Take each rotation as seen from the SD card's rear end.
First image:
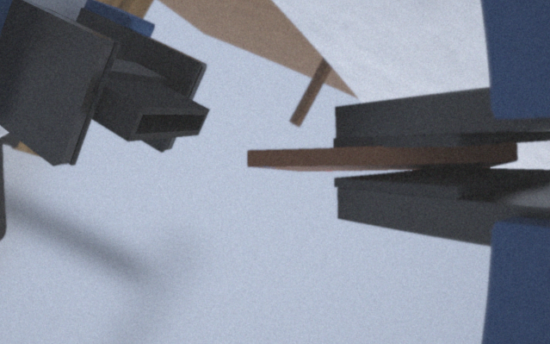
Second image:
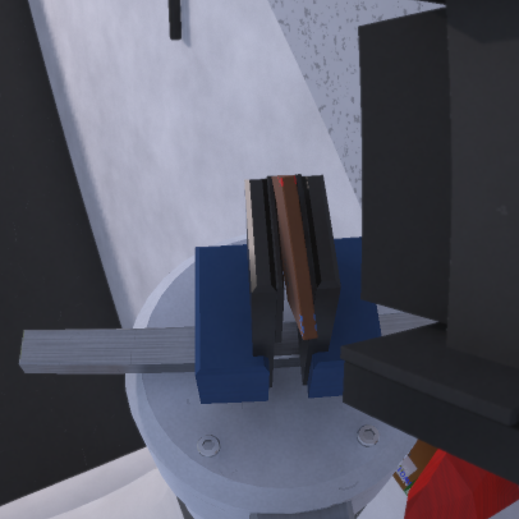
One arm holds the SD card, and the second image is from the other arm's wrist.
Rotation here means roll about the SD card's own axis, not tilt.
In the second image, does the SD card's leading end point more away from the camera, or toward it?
toward
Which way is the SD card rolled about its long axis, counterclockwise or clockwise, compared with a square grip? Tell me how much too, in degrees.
5 deg clockwise
